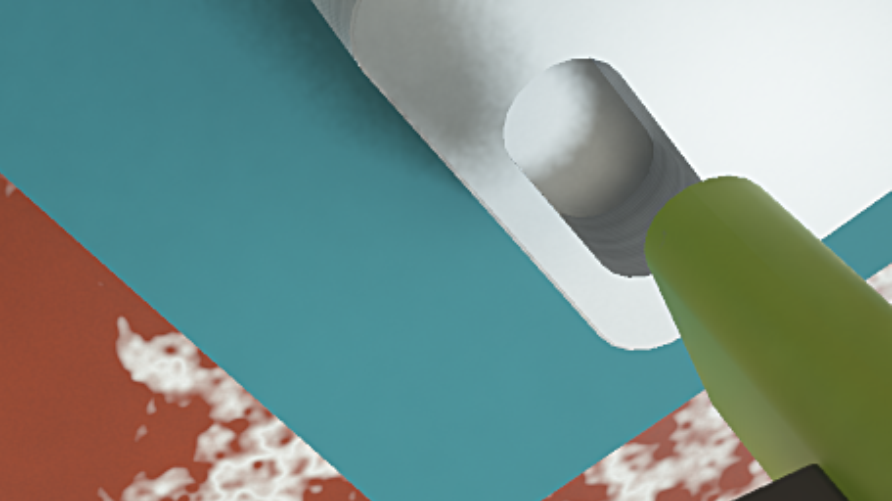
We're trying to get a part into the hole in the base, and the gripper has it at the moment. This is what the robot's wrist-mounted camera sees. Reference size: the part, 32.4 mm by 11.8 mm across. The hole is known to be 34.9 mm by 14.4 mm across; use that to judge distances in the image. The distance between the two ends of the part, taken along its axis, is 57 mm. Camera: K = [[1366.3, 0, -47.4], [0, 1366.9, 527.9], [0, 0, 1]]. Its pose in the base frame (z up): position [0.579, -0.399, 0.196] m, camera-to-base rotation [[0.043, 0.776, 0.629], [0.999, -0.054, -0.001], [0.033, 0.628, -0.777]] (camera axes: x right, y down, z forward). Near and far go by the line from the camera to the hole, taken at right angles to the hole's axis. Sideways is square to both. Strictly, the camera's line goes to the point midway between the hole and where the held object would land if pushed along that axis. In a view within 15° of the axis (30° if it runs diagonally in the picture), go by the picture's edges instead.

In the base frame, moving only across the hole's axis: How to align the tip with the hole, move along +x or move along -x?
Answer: +x
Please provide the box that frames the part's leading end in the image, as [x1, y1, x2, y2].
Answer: [645, 176, 828, 422]
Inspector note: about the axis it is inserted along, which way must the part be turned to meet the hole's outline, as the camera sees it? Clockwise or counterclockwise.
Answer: counterclockwise
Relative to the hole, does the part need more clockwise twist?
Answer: No.
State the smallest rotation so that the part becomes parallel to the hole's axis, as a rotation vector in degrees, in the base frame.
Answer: [-2, 1, 0]
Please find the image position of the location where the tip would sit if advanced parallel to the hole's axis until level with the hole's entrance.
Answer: [605, 167]
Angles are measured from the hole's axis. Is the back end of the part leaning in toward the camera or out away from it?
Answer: toward
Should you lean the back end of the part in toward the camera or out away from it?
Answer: away
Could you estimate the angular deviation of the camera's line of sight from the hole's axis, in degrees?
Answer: 36°
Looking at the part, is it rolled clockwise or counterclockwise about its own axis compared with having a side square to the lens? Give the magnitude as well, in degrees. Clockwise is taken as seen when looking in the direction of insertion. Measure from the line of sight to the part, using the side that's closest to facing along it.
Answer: Clockwise, 13°
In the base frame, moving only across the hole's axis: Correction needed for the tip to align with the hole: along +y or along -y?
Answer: +y
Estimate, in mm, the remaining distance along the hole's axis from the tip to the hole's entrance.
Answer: 33.6 mm
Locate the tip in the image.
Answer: [739, 307]
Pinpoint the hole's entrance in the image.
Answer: [610, 173]
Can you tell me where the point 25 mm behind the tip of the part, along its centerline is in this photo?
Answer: [868, 447]
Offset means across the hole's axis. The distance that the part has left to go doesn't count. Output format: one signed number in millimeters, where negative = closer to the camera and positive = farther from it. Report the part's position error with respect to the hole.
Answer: -1.2
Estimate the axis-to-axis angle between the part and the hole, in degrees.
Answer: 2°
